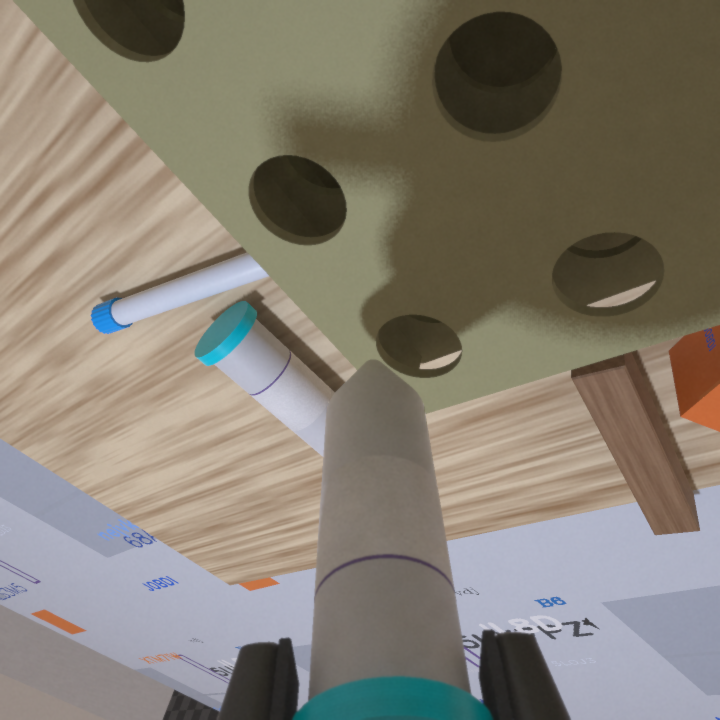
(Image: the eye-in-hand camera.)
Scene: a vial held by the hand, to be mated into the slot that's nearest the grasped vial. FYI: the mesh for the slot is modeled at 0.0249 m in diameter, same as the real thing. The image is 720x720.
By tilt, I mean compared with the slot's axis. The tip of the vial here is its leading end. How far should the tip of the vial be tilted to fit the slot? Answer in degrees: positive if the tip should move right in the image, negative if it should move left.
+11°
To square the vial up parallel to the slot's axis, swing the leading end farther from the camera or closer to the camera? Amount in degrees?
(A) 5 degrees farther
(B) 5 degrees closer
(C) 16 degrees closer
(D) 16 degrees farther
C
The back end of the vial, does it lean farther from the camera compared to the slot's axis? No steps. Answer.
no
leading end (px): (373, 368)
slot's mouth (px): (418, 347)
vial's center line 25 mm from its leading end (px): (376, 424)
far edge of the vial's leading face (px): (371, 377)
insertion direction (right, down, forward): [0.21, -0.70, 0.68]
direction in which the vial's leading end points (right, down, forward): [-0.01, -0.53, 0.85]
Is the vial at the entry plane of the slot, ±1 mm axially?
no
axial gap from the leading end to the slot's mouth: 12.0 mm
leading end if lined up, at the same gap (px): (411, 377)
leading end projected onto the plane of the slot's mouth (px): (381, 339)
